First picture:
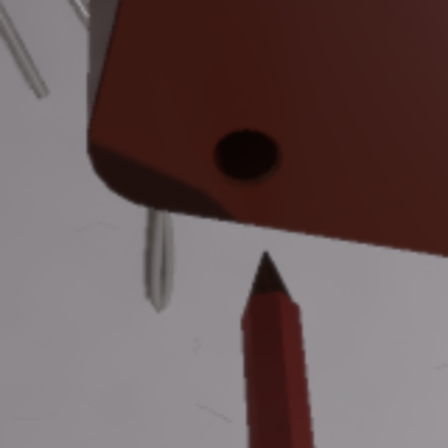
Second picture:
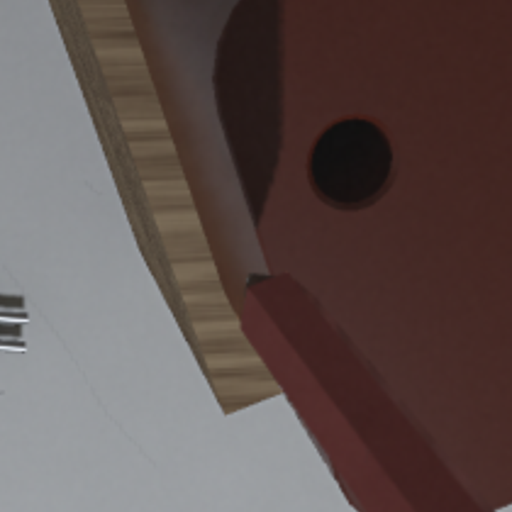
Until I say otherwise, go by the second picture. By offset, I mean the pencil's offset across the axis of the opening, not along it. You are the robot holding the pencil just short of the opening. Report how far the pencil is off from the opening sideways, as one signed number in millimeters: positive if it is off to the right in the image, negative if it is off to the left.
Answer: -10.8 mm

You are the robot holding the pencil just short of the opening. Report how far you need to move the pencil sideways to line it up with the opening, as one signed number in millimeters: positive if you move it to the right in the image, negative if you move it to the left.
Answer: +10.8 mm

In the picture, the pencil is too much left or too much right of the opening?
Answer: Too much left

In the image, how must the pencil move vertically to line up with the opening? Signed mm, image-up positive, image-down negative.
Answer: +10.0 mm

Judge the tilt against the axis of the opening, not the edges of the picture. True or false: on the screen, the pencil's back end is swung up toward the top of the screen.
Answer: True
